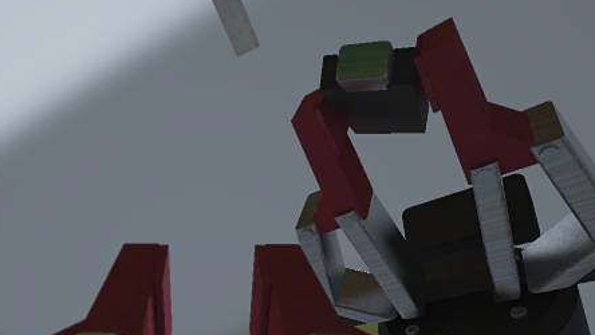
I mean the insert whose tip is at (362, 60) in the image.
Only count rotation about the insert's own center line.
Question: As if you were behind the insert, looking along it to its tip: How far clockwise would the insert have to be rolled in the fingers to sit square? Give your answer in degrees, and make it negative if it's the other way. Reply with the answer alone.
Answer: 22
